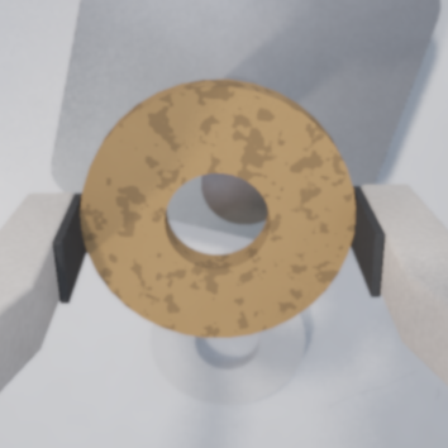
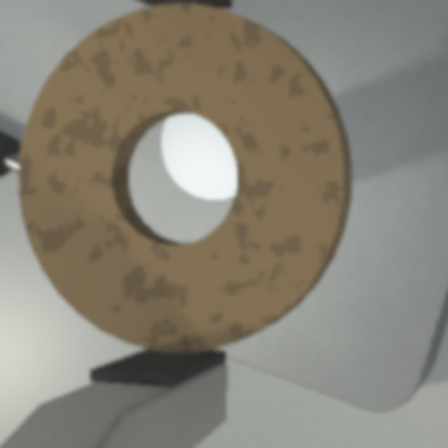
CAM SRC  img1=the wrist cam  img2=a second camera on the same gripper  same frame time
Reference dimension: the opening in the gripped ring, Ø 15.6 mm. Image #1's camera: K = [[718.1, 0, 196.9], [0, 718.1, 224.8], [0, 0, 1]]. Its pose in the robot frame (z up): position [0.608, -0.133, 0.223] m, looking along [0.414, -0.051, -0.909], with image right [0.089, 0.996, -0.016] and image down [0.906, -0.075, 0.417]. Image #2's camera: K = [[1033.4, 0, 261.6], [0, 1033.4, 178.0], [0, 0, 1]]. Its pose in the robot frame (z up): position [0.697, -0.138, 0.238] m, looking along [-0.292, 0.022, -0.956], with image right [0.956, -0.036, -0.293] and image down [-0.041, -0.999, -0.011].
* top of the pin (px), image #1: (246, 183)
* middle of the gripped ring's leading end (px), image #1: (217, 209)
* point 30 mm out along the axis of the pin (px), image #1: (256, 269)
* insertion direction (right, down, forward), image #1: [0.02, -0.42, 0.91]
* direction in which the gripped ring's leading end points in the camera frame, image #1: [0.02, -0.42, 0.91]
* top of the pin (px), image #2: (215, 141)
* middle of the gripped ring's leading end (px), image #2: (188, 178)
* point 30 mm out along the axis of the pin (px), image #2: (116, 128)
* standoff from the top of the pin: 10.0 mm
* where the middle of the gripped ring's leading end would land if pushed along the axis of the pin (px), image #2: (216, 179)
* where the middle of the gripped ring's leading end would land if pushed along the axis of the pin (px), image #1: (216, 185)

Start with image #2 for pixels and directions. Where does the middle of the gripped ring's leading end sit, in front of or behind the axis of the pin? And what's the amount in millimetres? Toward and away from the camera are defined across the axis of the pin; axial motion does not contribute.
0.5 mm in front

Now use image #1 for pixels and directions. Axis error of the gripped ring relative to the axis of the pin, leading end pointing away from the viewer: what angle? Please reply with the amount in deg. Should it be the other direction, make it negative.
0
